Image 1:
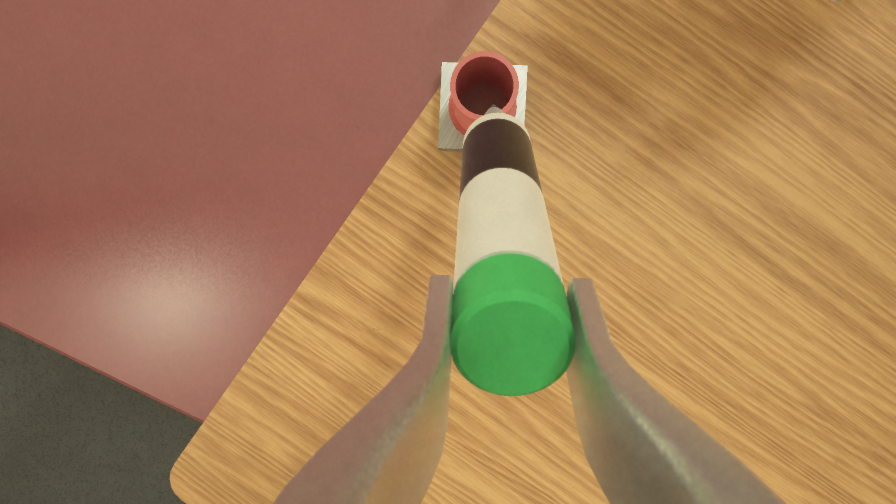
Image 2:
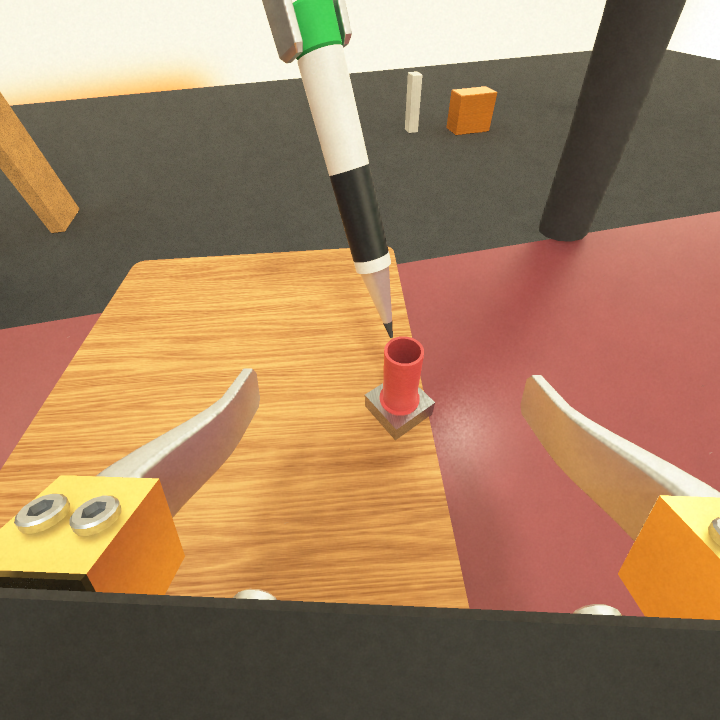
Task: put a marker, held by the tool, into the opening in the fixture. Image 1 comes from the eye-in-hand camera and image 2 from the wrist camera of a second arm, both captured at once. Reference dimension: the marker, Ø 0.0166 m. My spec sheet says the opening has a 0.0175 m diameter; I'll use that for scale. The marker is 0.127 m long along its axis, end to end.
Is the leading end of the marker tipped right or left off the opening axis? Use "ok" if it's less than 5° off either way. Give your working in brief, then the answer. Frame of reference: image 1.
Leading end at (493, 107)
50 mm back along its center line: (497, 161)
If it were straight, that would be at (499, 75)
The difference has a component of 1.1 px left
At about 4.43 px/mm, that's 1.1 / 4.43 = 0.2 mm
Its upper end leans asin(0.2 / 50) = 0° that way
Final answer: ok
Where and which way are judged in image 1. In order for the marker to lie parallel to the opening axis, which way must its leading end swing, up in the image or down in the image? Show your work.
Leading end at (493, 107)
50 mm back along its center line: (497, 161)
If it were straight, that would be at (499, 75)
The difference has a component of 83.7 px down in the image
At about 4.47 px/mm, that's 83.7 / 4.47 = 18.7 mm
Its upper end leans asin(18.7 / 50) = 22° that way, so its leading end points up in the image
Final answer: down
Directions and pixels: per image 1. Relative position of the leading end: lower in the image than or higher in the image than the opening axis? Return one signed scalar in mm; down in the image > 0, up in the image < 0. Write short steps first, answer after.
Leading end at (493, 107), opening at (484, 85)
Gap along the axis ≈ 6.1 mm
Pushed straight in, it lands at (493, 110)
Its miss has a component of 24.4 px down in the image
Scale that way ≈ 3.35 px/mm
Offset = 24.4 / 3.35 = 7.3 mm
Final answer: 7.3
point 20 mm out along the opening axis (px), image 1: (485, 73)
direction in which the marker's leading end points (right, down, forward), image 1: [0.04, -0.43, 0.90]
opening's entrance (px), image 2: (404, 350)
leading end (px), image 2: (391, 337)
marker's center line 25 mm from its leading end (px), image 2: (380, 293)
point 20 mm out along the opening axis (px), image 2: (406, 322)
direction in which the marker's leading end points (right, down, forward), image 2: [0.26, 0.82, 0.51]
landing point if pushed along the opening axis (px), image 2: (391, 345)
